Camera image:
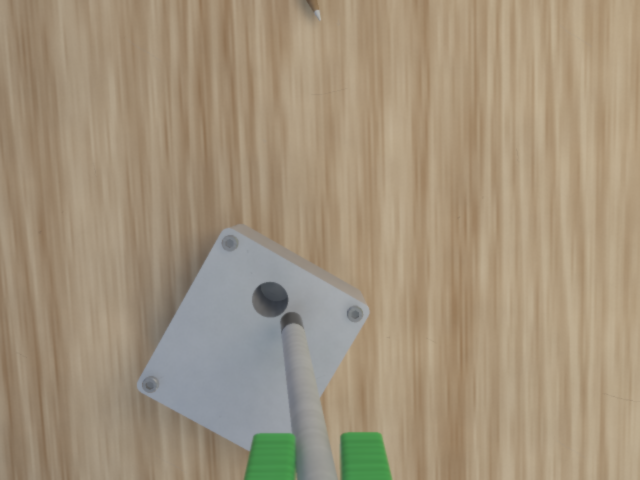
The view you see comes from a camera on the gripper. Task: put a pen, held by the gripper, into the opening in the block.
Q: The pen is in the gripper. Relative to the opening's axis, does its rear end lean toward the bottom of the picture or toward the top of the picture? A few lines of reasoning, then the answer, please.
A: Leading end at (291, 321)
50 mm back along its center line: (301, 386)
If it were straight, that would be at (282, 364)
The difference has a component of 23.5 px toward the bottom of the picture
At about 3.26 px/mm, that's 23.5 / 3.26 = 7.2 mm
Its rear end leans asin(7.2 / 50) = 8° that way, so its leading end points toward the top of the picture
=> down
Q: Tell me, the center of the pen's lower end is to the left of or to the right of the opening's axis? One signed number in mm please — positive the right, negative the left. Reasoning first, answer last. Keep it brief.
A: Leading end at (291, 321), opening at (270, 299)
Gap along the axis ≈ 9.7 mm
Pushed straight in, it lands at (292, 315)
Its miss has a component of 22.1 px to the right
Scale that way ≈ 2.39 px/mm
Offset = 22.1 / 2.39 = 9.2 mm
=> 9.2
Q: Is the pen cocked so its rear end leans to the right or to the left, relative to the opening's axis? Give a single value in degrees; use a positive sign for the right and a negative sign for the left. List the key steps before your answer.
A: Leading end at (291, 321)
50 mm back along its center line: (301, 386)
If it were straight, that would be at (282, 364)
The difference has a component of 19.4 px to the right
At about 3.36 px/mm, that's 19.4 / 3.36 = 5.8 mm
Its rear end leans asin(5.8 / 50) = 7° that way, so its leading end points to the left
=> 7
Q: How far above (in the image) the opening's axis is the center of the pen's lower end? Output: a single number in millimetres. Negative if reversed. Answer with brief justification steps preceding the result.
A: Leading end at (291, 321), opening at (270, 299)
Gap along the axis ≈ 9.7 mm
Pushed straight in, it lands at (292, 315)
Its miss has a component of 15.7 px toward the bottom of the picture
Scale that way ≈ 2.35 px/mm
Offset = 15.7 / 2.35 = 6.7 mm
=> -6.7
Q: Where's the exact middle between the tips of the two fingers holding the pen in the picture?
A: (317, 448)
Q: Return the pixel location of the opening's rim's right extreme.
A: (288, 299)
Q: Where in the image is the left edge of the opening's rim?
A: (251, 299)
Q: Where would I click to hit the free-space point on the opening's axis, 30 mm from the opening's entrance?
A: (262, 317)
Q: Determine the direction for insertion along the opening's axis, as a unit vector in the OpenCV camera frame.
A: [-0.01, -0.09, 1.00]
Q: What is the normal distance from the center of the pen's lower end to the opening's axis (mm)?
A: 11.4
